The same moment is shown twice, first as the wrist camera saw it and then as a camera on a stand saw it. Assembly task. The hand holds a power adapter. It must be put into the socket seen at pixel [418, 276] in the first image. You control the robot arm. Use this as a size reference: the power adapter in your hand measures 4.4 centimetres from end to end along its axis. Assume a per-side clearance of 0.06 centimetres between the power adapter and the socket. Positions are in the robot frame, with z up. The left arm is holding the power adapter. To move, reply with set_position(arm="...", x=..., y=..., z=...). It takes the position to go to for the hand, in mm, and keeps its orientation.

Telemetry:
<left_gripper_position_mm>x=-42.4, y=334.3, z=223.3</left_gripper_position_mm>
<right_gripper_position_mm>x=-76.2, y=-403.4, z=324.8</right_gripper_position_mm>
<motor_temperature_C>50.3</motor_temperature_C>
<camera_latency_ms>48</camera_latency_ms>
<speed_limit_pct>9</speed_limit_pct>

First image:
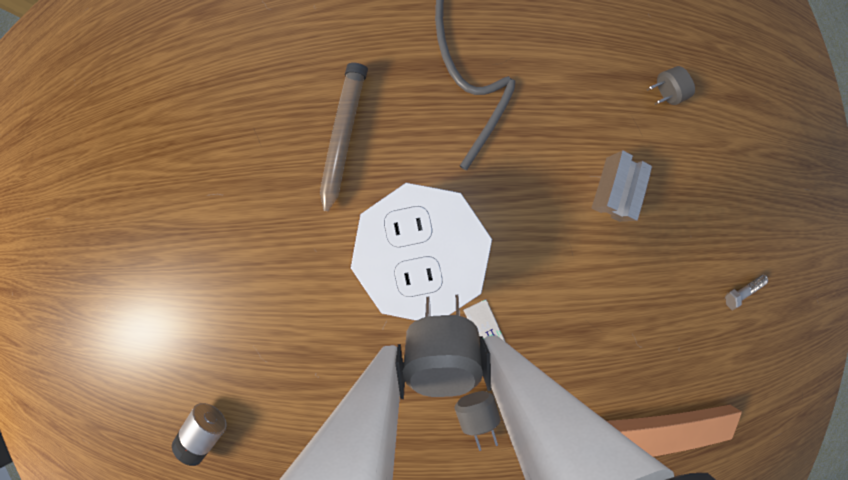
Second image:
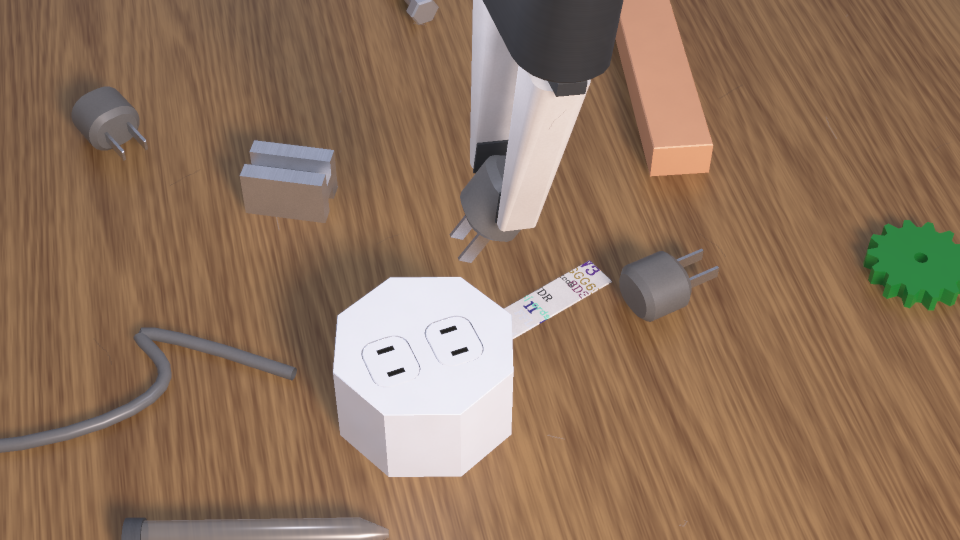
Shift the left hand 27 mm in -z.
set_position(arm="left", x=-42.4, y=334.3, z=196.3)
